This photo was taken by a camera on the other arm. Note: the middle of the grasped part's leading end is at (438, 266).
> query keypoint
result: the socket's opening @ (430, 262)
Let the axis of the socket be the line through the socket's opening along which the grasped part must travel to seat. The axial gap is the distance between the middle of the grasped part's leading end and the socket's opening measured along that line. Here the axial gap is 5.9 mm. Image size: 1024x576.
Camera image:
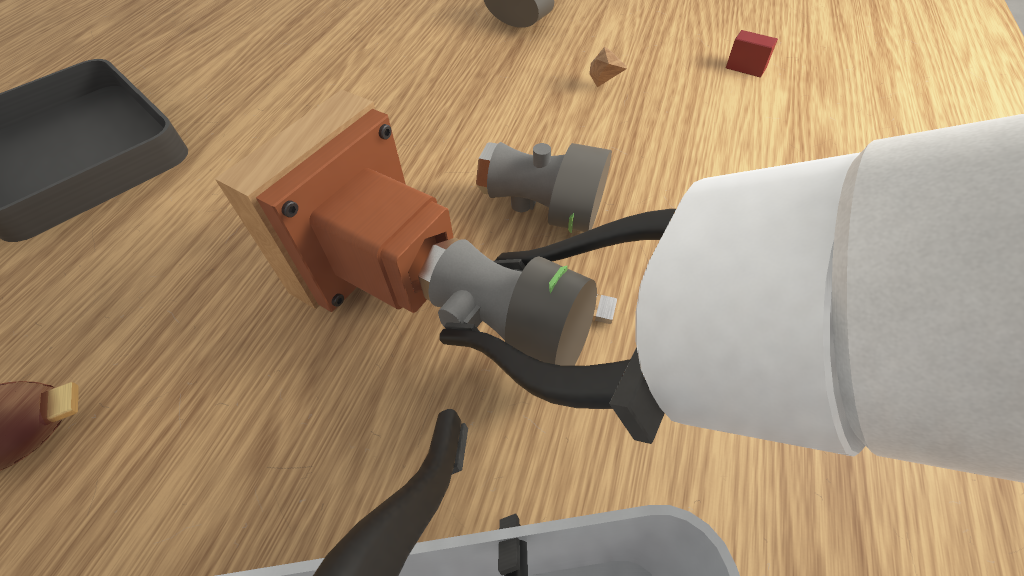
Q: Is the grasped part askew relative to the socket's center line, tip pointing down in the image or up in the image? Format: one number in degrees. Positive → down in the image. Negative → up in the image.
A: +1
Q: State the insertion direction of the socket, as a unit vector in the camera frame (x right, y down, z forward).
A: [-0.84, -0.41, 0.34]
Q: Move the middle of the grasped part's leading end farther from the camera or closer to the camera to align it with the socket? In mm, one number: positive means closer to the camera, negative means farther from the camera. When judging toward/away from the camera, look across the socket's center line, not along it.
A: -2.5
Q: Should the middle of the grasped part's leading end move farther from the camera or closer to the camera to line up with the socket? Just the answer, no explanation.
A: Farther
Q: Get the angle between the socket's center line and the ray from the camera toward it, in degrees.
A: 61°
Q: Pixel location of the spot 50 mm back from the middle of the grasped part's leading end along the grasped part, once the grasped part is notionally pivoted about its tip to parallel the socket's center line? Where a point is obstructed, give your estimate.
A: (534, 315)
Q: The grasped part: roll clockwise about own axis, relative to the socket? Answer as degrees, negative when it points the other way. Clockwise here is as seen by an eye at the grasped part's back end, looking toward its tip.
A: +1
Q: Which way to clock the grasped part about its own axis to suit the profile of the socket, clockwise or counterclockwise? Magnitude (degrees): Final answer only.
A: Counterclockwise, 1°
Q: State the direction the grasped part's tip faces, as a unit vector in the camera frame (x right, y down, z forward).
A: [-0.84, -0.40, 0.36]
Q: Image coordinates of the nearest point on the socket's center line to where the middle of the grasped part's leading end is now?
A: (440, 267)
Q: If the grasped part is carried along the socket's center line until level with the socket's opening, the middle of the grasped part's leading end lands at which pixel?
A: (427, 261)
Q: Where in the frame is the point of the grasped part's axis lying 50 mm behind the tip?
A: (534, 313)
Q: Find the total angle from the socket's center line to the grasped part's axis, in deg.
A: 1°
